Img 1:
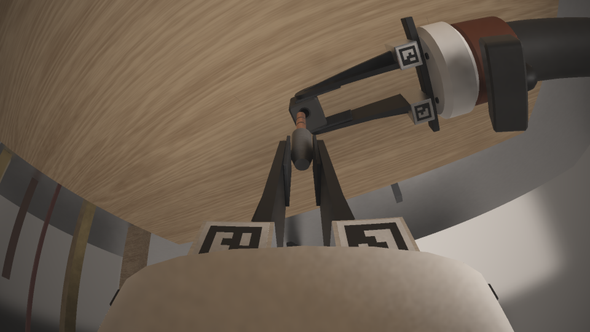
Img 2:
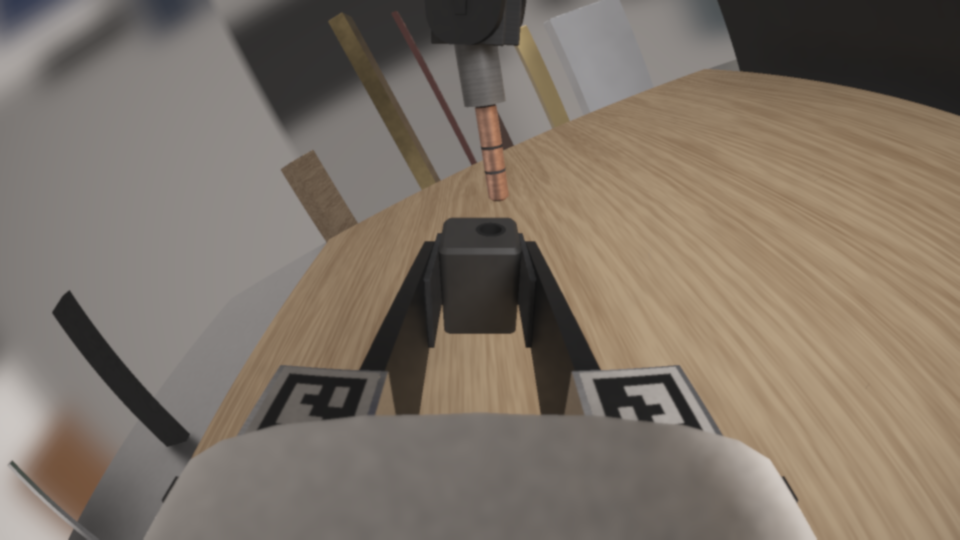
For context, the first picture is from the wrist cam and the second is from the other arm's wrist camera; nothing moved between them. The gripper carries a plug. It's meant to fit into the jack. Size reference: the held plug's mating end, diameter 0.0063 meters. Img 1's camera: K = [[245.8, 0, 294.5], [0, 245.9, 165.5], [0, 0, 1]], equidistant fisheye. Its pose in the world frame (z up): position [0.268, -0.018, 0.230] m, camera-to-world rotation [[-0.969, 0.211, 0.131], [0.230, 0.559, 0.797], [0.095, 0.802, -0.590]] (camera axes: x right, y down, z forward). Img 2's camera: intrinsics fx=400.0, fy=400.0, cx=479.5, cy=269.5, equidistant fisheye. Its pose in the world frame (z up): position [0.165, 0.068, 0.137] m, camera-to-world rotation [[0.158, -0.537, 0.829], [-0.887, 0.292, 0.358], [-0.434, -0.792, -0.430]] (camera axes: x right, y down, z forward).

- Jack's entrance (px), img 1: [304, 113]
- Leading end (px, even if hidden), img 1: [300, 115]
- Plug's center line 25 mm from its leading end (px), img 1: [301, 132]
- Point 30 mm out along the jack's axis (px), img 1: [305, 126]
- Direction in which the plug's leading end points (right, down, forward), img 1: [0.01, -0.61, 0.79]
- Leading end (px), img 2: [499, 199]
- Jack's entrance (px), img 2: [490, 229]
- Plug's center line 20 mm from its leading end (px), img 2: [490, 136]
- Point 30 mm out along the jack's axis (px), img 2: [492, 136]
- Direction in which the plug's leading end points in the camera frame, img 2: [0.15, 0.86, 0.49]
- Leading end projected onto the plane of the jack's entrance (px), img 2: [498, 226]
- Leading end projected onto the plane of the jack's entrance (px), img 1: [300, 111]
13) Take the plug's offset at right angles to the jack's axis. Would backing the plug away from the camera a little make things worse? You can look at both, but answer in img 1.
No
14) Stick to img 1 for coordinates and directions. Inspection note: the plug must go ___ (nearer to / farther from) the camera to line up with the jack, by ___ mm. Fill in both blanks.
Farther from, 1.7 mm
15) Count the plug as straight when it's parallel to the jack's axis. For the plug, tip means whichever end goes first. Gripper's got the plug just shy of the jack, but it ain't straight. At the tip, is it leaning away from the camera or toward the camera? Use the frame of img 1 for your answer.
Toward
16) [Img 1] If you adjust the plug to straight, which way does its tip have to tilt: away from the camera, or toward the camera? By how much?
Away from the camera, 9.3 degrees
